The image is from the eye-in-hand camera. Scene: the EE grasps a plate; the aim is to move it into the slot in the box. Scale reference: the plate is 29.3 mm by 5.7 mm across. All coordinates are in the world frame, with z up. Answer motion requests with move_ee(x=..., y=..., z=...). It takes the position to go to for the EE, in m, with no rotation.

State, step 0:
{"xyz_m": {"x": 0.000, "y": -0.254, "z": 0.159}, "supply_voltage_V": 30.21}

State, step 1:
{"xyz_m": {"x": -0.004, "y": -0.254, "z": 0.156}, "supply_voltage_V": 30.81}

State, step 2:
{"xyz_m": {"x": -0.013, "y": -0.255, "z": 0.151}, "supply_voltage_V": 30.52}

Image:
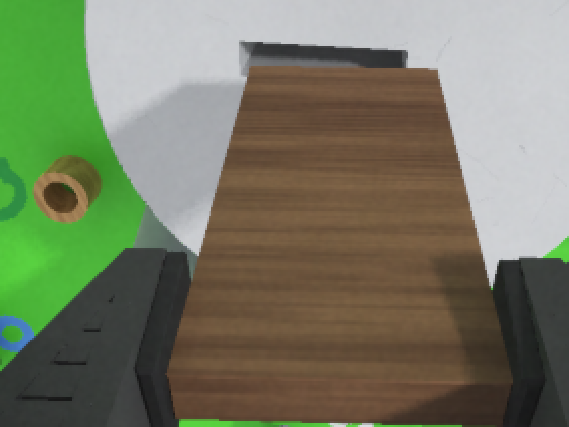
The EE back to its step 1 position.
move_ee(x=-0.004, y=-0.254, z=0.156)
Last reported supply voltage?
30.52 V
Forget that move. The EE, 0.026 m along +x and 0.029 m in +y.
move_ee(x=0.013, y=-0.226, z=0.151)
